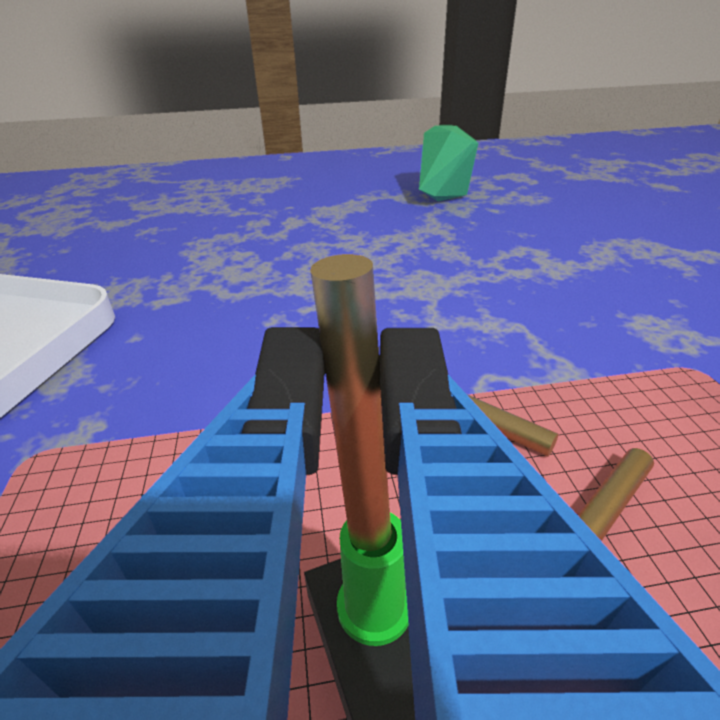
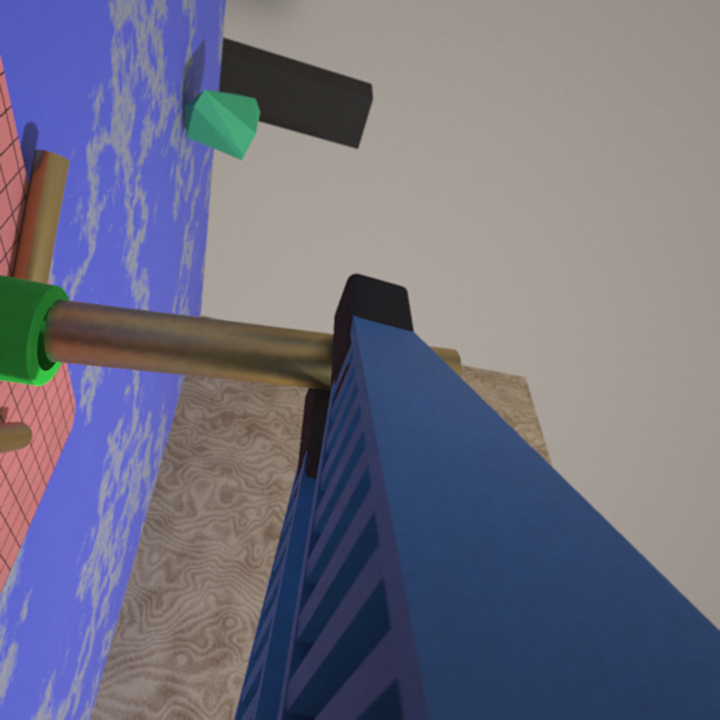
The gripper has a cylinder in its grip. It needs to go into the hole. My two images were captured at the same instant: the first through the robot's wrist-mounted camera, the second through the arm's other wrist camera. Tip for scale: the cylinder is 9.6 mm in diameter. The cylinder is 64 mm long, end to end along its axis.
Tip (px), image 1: [369, 532]
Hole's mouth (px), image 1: [373, 535]
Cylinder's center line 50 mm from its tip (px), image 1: [350, 345]
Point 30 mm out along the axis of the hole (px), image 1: [371, 441]
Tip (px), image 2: [57, 330]
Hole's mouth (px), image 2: [52, 336]
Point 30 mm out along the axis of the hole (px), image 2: [251, 370]
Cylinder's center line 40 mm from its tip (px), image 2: [316, 360]
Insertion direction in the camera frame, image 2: [-0.96, -0.18, -0.22]
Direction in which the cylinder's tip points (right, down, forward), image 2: [-0.97, -0.11, -0.22]
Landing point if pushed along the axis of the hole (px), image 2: [53, 330]
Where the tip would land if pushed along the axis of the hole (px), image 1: [370, 533]
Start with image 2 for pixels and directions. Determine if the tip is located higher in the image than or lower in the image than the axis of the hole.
Higher
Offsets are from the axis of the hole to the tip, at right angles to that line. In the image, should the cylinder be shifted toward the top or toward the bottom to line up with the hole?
Toward the bottom
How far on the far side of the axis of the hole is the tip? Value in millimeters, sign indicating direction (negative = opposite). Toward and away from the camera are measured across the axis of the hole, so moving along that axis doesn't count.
0
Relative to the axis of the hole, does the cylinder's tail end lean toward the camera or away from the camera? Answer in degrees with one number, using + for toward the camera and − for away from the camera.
0
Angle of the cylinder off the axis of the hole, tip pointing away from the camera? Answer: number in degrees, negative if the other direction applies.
0
